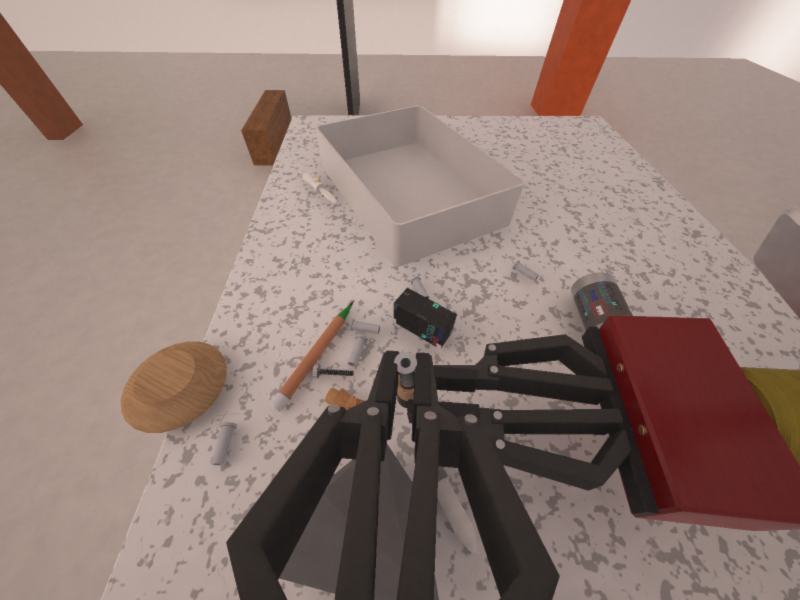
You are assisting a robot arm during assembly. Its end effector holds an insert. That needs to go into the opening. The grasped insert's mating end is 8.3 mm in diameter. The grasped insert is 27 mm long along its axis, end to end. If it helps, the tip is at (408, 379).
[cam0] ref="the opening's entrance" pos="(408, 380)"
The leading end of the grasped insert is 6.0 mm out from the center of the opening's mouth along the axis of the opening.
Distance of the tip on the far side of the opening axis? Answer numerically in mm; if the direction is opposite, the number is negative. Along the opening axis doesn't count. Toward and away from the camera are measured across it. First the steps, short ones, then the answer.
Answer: Tip at (408, 379), opening at (408, 380)
Gap along the axis ≈ 6.0 mm
Pushed straight in, it lands at (407, 384)
Its miss has a component of 3.2 px toward the camera
Scale that way ≈ 1.63 px/mm
Offset = 3.2 / 1.63 = 2.0 mm
Answer: -2.0

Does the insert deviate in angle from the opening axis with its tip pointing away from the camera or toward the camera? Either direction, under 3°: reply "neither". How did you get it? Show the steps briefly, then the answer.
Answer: Tip at (408, 379)
20 mm back along its center line: (406, 367)
If it were straight, that would be at (408, 363)
The difference has a component of 4.0 px toward the camera
At about 1.79 px/mm, that's 4.0 / 1.79 = 2.2 mm
Its tail end leans asin(2.2 / 20) = 6° that way, so its tip points away from the camera
Answer: away

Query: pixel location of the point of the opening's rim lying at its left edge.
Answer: (400, 380)

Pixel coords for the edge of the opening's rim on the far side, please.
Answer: (409, 372)

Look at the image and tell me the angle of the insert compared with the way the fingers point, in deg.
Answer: 52°

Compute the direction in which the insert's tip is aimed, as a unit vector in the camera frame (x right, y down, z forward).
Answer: [0.07, 0.53, 0.85]

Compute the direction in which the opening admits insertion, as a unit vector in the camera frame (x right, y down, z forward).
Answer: [0.01, 0.62, 0.79]
